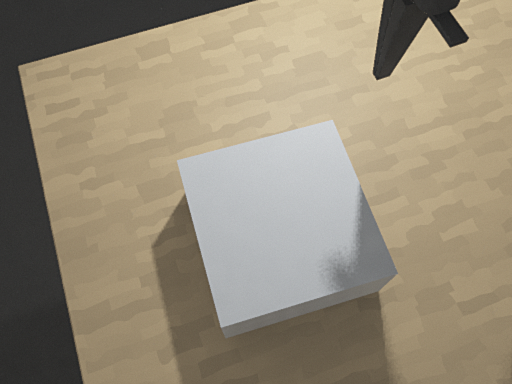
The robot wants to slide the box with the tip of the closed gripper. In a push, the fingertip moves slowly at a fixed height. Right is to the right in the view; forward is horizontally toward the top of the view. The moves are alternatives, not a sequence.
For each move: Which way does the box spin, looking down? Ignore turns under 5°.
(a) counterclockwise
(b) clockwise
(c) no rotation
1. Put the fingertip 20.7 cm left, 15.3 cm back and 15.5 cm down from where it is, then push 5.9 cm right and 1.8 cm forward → c
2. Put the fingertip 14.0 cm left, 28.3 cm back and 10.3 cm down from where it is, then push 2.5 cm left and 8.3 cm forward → b
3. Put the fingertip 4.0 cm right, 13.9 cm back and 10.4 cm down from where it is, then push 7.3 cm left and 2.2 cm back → b
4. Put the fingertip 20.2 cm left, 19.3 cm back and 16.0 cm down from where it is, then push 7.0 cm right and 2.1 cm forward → a
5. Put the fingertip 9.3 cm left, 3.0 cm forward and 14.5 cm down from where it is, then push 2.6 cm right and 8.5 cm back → b
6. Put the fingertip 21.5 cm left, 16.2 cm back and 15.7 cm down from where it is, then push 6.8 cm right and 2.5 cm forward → c
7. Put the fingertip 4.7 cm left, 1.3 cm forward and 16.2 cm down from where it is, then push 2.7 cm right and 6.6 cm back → b
